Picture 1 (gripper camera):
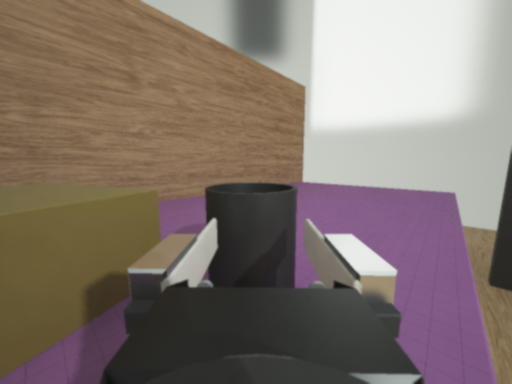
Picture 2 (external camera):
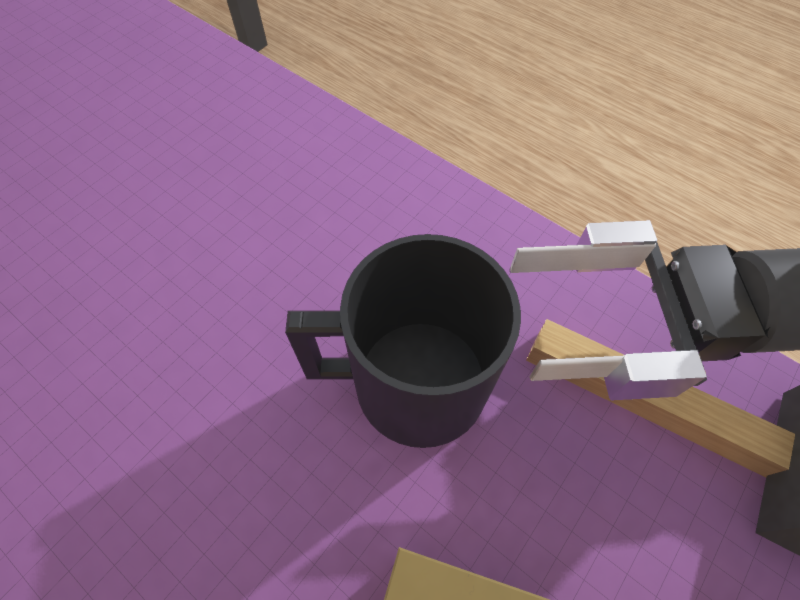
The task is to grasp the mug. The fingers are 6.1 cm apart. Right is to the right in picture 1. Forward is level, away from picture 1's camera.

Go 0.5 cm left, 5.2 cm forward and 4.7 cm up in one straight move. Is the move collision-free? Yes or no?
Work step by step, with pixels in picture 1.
Path of the gripper's tip: (260, 234) to (253, 165)
Height above the table: 7.4 cm to 12.0 cm
After 2.5 cm, a finger hits the mug at (217, 192).
Answer: No
